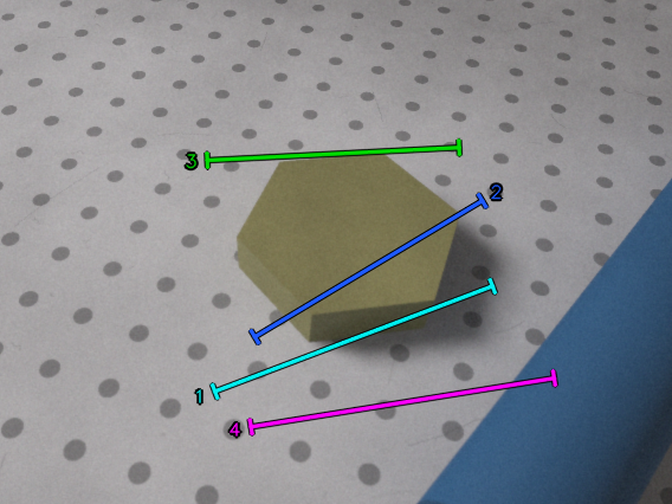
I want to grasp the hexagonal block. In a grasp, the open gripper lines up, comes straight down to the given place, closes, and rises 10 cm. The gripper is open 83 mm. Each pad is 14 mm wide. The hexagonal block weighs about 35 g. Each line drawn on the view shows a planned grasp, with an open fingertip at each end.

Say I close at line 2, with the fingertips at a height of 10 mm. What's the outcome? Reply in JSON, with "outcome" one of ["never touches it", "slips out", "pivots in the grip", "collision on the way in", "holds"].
{"outcome": "holds"}
